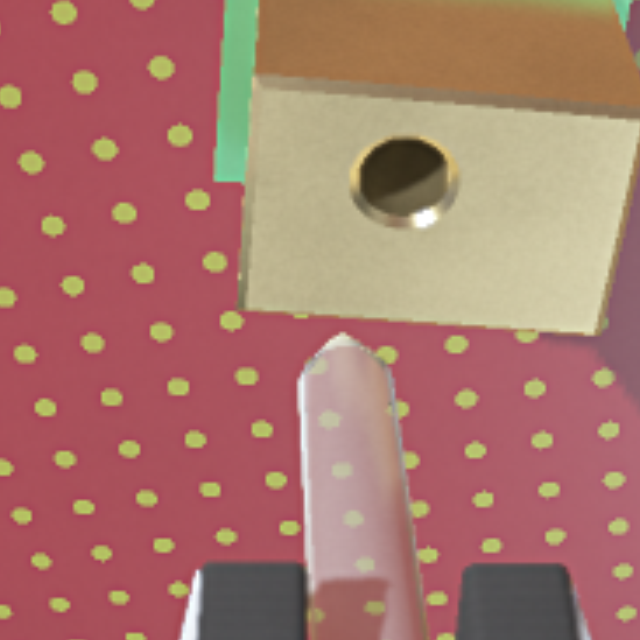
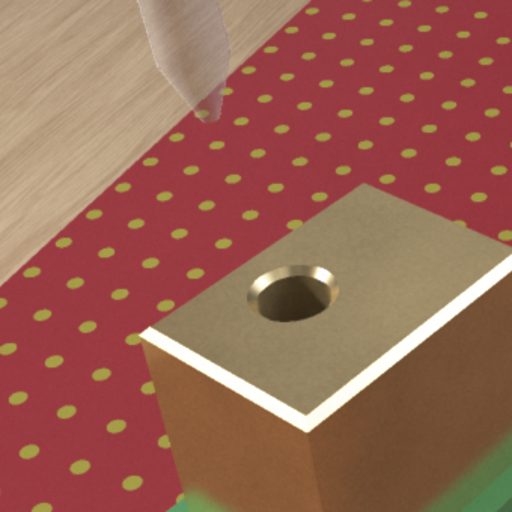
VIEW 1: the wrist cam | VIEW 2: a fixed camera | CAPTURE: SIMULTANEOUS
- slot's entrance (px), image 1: (404, 182)
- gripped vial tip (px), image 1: (342, 344)
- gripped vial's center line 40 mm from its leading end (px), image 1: (363, 571)
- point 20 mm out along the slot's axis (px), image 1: (412, 271)
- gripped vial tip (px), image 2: (210, 118)
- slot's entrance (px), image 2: (292, 292)
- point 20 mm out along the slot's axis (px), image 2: (273, 183)
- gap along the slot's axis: 35.0 mm
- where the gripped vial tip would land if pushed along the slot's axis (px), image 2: (252, 321)
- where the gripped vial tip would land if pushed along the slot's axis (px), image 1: (338, 176)
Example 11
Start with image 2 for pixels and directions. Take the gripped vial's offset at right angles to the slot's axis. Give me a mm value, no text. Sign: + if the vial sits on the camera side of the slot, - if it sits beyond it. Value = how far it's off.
5.1
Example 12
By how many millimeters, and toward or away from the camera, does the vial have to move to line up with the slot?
5.1 mm away from the camera.
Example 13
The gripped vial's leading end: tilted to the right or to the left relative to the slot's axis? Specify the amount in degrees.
right, 3°
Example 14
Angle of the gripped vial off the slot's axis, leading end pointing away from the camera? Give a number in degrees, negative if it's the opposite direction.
-7
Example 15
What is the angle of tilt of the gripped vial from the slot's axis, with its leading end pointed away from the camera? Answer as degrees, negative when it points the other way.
-7
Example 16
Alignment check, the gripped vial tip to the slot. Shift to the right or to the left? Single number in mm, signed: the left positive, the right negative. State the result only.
-6.7
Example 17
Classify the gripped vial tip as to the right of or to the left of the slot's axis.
left
